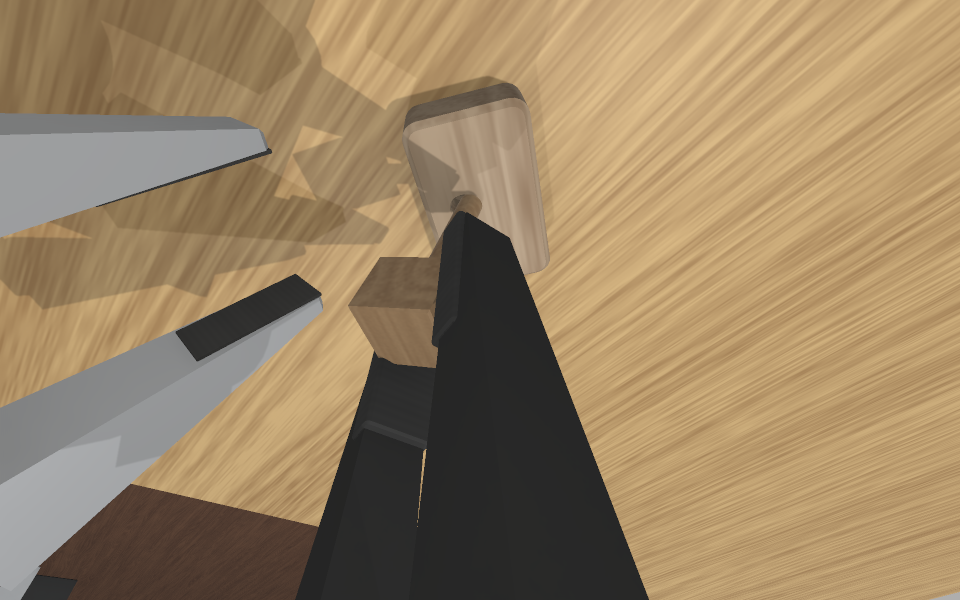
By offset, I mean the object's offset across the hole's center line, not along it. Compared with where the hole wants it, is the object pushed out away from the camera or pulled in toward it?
Pulled in
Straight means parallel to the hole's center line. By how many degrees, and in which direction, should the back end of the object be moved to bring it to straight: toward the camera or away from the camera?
4°, toward the camera
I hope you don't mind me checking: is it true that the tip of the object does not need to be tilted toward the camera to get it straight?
Yes
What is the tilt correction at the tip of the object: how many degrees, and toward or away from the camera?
4° away from the camera
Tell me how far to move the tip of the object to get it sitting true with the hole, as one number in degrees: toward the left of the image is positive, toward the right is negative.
20°
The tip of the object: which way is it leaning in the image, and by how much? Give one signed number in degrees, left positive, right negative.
-20°
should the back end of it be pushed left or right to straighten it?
right
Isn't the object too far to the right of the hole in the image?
Yes
